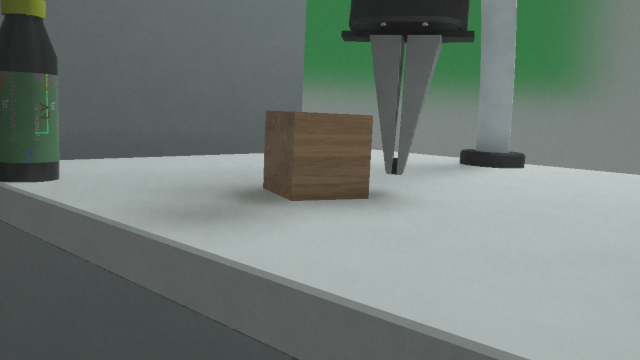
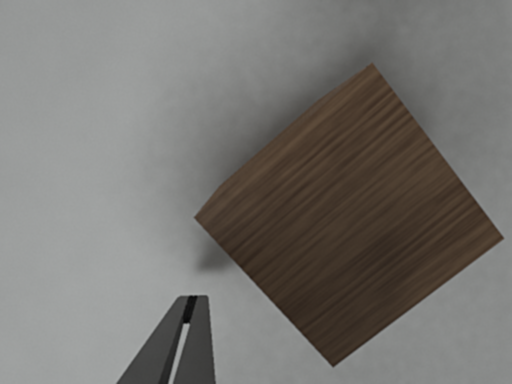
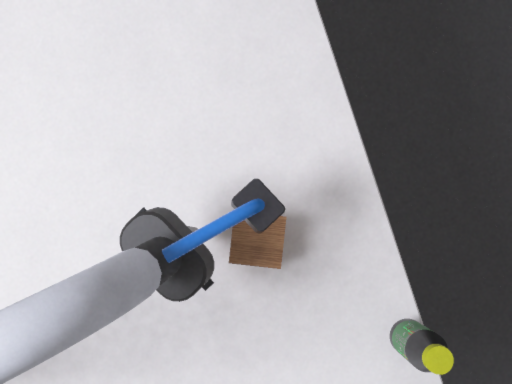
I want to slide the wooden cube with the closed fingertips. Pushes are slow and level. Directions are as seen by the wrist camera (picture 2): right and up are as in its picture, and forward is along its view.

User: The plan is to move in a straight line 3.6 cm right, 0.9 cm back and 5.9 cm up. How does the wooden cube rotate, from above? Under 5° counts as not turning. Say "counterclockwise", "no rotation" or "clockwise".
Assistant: clockwise

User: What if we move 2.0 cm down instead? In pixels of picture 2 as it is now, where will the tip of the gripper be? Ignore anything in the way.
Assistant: (193, 340)

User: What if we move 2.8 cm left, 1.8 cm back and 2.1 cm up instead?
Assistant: (116, 263)
